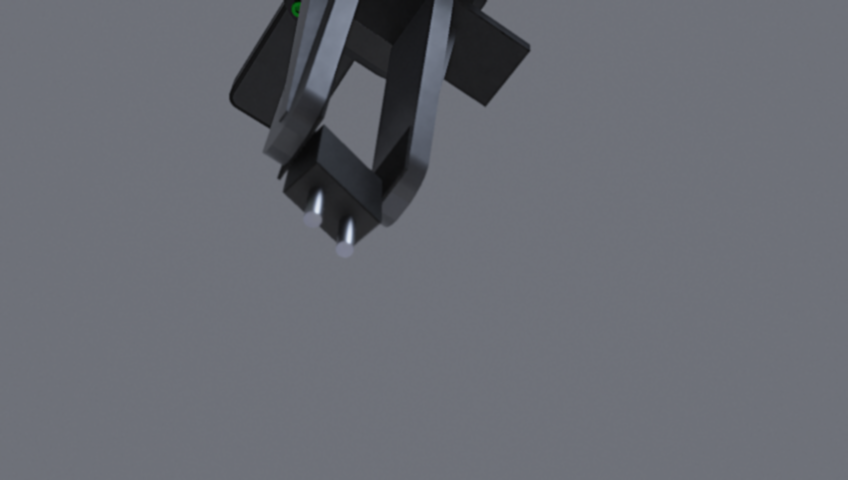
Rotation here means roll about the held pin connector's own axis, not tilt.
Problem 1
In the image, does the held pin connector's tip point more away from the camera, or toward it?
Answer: Toward
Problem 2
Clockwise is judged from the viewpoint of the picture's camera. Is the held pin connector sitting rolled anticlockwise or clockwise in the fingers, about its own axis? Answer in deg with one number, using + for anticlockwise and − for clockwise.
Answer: -13
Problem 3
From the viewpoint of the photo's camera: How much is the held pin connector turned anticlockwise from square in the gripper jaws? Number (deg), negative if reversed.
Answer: -13
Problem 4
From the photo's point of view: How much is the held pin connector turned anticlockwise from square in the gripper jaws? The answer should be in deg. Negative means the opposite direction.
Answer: -13
